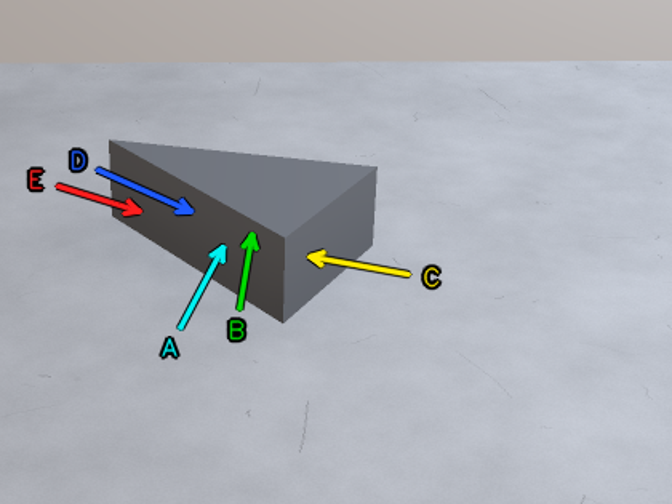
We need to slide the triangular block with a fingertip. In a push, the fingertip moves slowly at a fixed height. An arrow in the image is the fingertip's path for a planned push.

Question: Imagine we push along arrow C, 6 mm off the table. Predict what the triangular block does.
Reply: It slides along with almost no turn.
